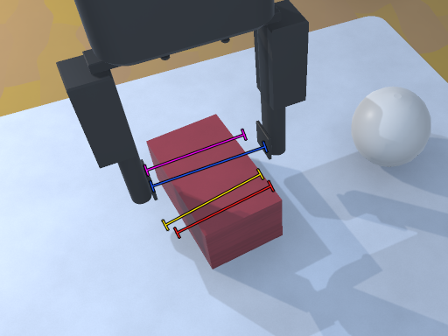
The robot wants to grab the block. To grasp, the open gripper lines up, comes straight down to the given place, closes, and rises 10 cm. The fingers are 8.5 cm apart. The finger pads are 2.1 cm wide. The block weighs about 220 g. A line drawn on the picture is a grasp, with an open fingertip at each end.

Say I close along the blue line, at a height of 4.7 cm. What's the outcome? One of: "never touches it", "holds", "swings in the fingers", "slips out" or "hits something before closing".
never touches it
